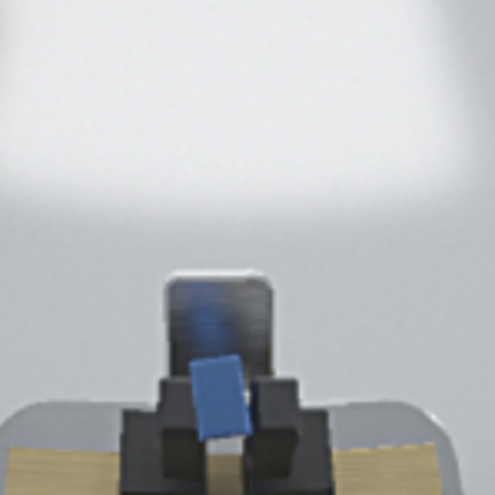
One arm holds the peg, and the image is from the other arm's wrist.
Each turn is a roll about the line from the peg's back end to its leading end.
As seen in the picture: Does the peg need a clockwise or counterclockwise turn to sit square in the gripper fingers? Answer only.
clockwise
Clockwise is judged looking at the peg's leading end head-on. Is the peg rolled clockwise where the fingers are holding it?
no
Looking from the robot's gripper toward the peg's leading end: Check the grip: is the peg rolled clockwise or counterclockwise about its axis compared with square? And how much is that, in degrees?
clockwise, 7.6°
